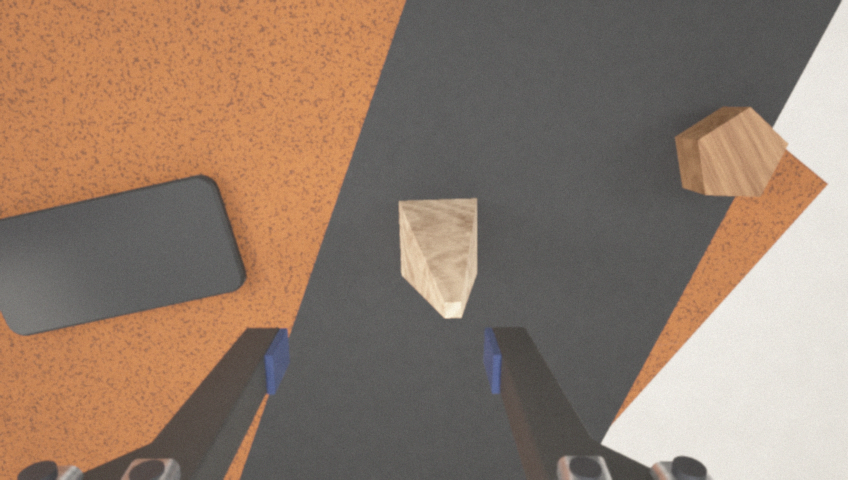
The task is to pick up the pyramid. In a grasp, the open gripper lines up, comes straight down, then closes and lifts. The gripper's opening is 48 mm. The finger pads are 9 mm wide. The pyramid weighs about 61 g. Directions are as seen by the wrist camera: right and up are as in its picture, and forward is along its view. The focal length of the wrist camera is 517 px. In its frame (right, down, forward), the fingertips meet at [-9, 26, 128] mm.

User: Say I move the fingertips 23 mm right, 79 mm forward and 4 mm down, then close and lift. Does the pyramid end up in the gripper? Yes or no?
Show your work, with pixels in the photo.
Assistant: Open fingertips: [397, 315] and [517, 315]
Their height above the table: 121 mm
Way in: clear.
Between the pads: nothing. They close 5 mm short of it.
Answer: No

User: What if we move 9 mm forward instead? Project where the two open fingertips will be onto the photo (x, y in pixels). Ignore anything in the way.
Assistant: [298, 337] and [479, 336]

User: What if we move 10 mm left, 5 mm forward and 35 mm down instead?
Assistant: [254, 478] and [442, 477]

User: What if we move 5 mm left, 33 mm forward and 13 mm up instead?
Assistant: [301, 281] and [456, 281]

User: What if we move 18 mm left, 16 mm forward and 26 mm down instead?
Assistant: [237, 425] and [411, 424]

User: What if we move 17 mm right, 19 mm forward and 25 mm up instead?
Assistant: [365, 242] and [533, 242]

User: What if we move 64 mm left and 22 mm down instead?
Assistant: [27, 436] and [225, 435]

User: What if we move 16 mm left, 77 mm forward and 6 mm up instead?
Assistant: [298, 290] and [420, 290]

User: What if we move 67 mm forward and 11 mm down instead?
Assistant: [335, 337] and [463, 337]
